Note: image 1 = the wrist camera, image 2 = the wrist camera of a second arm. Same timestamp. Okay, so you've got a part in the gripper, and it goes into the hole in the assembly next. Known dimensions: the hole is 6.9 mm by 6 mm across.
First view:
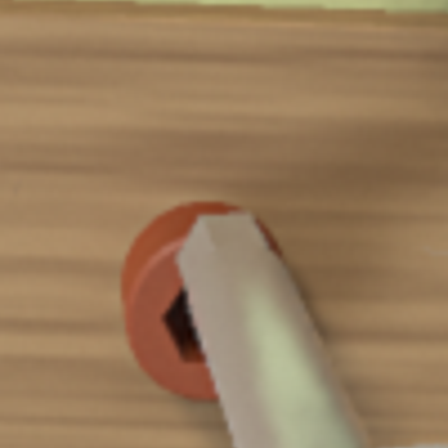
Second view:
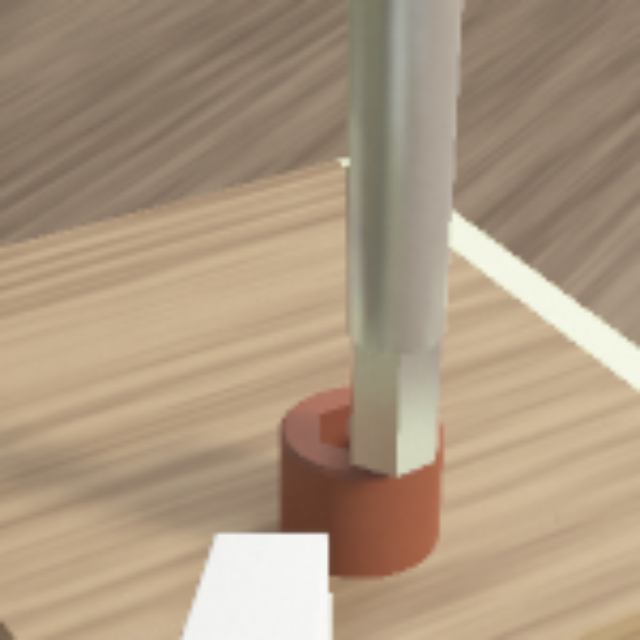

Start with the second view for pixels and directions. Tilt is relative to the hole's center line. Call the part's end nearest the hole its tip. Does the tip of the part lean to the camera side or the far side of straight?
It leans to the far side, by 1.9°.
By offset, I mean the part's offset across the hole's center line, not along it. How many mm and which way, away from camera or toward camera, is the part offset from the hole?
4.1 mm toward the camera.
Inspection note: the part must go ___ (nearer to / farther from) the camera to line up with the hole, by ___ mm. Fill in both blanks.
Farther from, 4.1 mm
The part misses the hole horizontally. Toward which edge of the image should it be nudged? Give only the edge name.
left
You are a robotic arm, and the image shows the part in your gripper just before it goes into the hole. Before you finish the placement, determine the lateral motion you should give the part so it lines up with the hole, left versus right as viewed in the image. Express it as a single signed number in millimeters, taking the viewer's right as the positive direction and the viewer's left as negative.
-2.1 mm
